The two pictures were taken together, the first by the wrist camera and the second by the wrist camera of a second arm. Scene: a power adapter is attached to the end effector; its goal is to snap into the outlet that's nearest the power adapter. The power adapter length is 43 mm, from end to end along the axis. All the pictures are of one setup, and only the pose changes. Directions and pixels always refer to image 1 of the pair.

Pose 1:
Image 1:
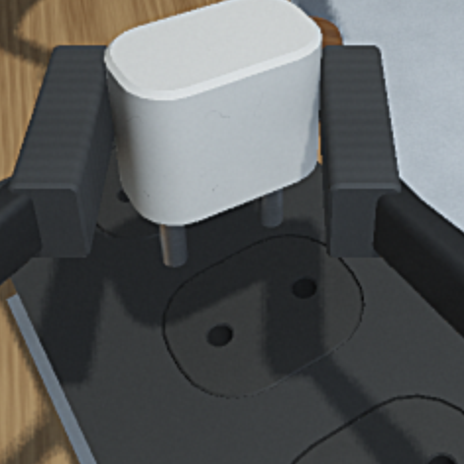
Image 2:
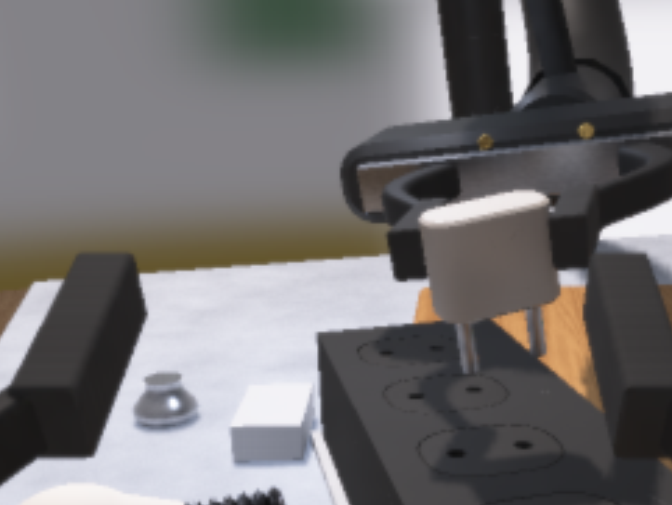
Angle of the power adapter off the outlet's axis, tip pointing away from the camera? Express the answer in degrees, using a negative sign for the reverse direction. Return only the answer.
-4
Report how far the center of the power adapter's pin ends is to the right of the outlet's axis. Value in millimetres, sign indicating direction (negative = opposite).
-4
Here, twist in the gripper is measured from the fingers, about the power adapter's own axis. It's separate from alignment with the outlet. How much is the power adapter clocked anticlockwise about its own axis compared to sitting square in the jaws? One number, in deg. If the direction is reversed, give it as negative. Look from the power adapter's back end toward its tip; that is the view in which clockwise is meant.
30
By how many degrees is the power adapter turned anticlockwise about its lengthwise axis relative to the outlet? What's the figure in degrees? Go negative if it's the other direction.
0
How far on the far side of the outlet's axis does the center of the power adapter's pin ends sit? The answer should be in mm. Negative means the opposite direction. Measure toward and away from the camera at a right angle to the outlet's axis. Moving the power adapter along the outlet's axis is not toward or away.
-1
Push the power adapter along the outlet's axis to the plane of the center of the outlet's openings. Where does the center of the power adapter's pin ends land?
(243, 318)

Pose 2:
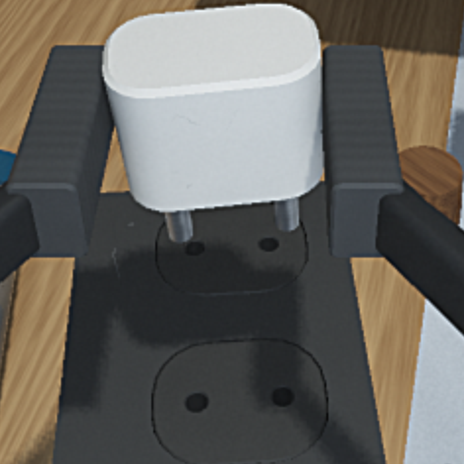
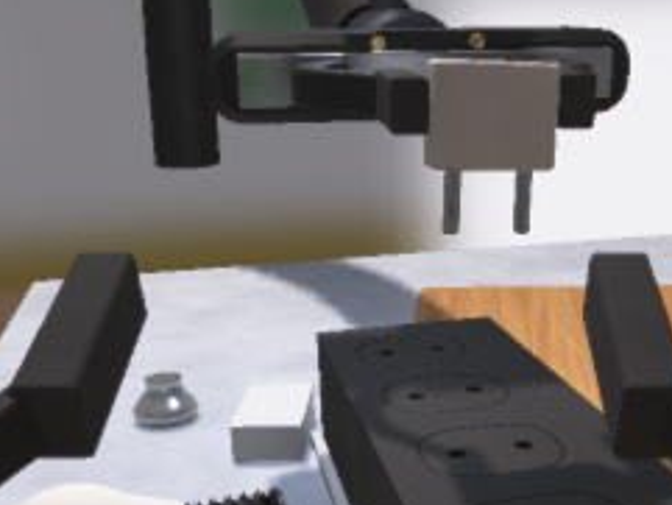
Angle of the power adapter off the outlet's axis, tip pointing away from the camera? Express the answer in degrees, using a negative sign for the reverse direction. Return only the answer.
2
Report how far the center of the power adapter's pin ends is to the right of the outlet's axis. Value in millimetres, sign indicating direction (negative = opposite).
0
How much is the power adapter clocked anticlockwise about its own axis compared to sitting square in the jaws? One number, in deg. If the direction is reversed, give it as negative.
5
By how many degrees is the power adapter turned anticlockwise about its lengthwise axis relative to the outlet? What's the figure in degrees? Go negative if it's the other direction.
1
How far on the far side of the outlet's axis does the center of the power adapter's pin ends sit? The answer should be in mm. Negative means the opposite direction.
-3
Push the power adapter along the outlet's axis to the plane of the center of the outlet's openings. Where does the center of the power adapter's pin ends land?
(241, 410)

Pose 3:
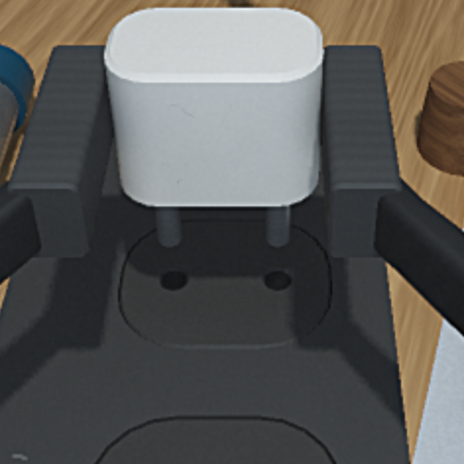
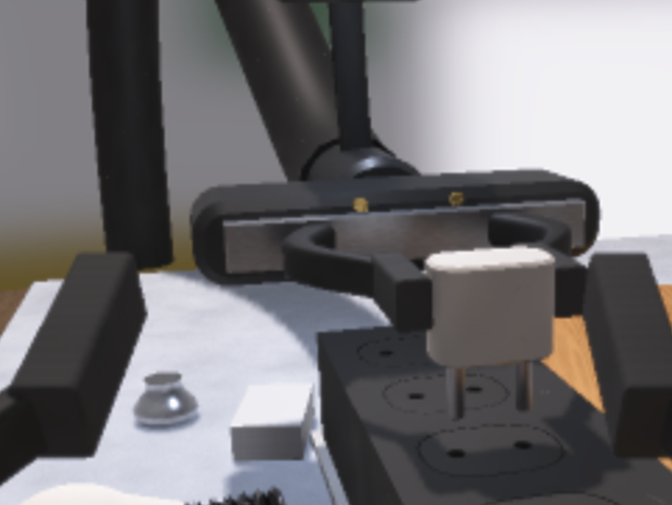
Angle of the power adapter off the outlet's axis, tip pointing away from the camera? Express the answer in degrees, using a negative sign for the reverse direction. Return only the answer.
0
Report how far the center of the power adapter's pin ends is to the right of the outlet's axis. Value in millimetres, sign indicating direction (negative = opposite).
0
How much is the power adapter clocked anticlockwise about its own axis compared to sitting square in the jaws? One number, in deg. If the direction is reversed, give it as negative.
0
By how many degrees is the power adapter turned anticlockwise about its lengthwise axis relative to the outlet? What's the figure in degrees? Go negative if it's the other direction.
0
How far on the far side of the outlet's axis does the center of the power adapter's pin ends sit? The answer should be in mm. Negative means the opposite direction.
0
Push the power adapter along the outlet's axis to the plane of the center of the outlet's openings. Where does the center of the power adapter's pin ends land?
(225, 279)
